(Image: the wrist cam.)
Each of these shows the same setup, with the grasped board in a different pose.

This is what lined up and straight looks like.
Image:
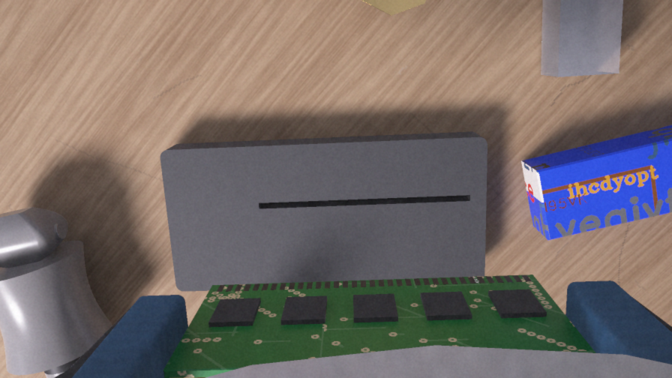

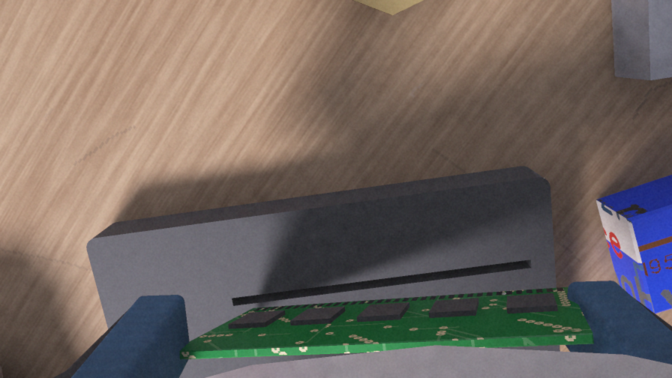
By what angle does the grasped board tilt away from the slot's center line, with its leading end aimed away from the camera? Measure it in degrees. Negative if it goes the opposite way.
+14.8

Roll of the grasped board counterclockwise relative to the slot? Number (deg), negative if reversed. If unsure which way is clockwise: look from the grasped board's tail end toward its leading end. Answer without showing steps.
+1.2

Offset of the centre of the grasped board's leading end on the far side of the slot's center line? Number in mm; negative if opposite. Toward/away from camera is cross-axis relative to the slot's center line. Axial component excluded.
+0.9
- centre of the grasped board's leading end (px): (398, 301)
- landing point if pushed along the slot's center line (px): (395, 284)

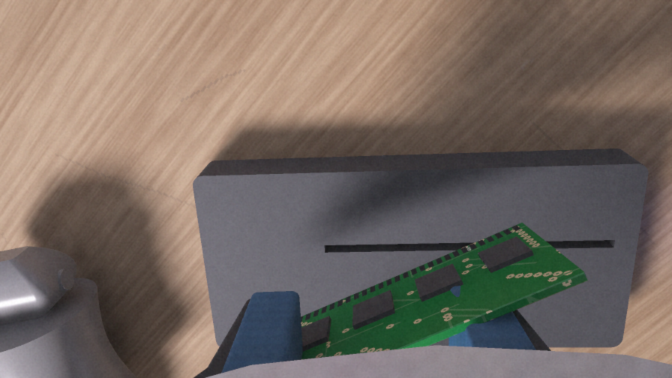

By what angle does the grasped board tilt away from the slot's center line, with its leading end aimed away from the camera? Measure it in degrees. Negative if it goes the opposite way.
+10.8

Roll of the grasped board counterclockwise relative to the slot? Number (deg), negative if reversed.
+22.5
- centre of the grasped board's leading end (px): (373, 289)
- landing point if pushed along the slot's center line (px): (373, 250)

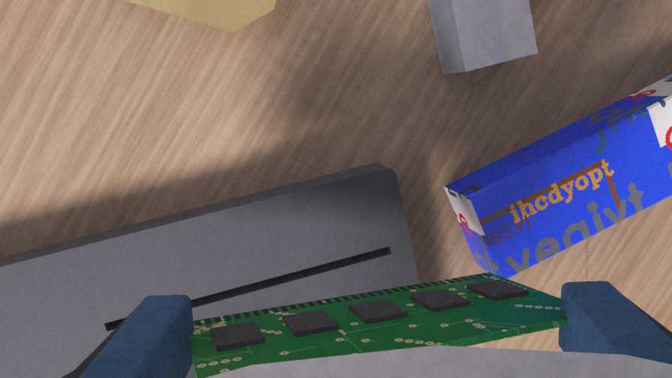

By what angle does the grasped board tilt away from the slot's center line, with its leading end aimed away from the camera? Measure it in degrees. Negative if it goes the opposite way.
+2.7

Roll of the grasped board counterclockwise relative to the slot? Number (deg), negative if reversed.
-10.2
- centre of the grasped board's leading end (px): (350, 298)
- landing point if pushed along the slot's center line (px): (338, 274)

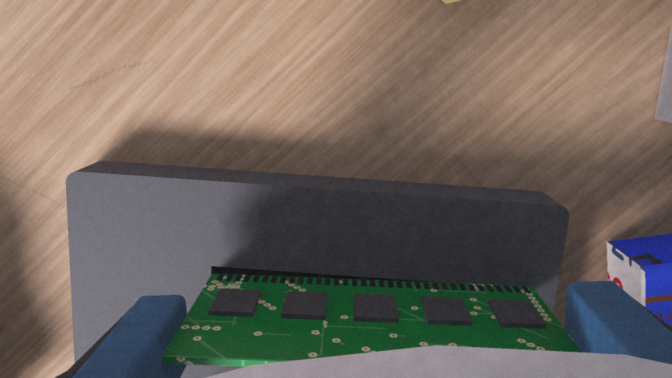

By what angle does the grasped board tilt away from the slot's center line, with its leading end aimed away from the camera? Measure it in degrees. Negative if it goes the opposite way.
-0.6

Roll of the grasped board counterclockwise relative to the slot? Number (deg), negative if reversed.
+1.9

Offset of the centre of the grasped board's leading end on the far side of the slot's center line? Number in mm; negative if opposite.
+0.1
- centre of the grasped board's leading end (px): (371, 282)
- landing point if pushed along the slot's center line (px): (371, 282)

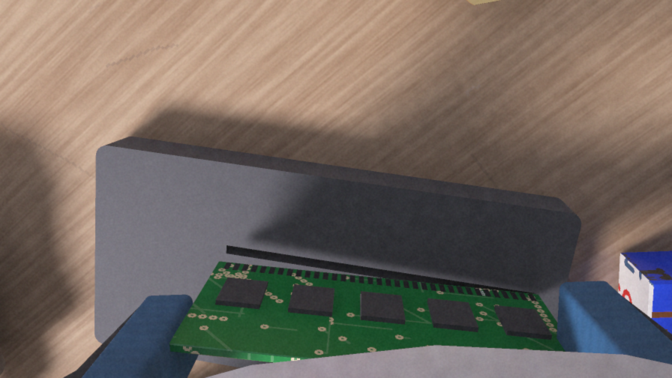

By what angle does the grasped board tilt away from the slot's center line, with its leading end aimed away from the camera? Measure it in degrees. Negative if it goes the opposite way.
-0.5

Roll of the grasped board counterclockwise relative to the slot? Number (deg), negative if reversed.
+1.5

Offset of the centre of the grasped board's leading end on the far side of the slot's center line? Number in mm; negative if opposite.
+0.2
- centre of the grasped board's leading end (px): (377, 280)
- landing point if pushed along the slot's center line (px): (378, 273)

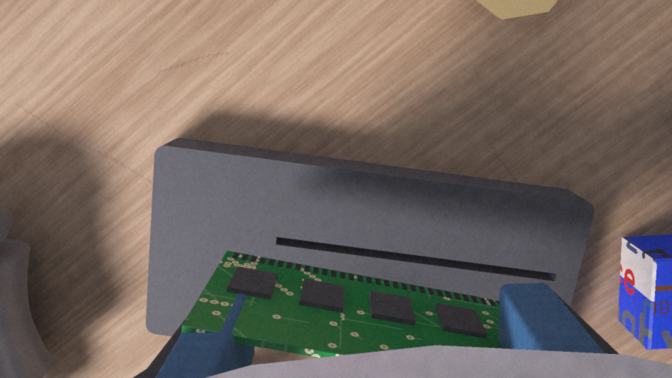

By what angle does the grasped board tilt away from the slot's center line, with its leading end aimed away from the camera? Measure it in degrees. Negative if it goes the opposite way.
0.0

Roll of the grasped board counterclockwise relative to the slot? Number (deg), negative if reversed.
-3.1

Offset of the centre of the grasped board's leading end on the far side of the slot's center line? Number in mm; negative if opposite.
-3.5
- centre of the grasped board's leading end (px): (384, 282)
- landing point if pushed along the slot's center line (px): (380, 253)
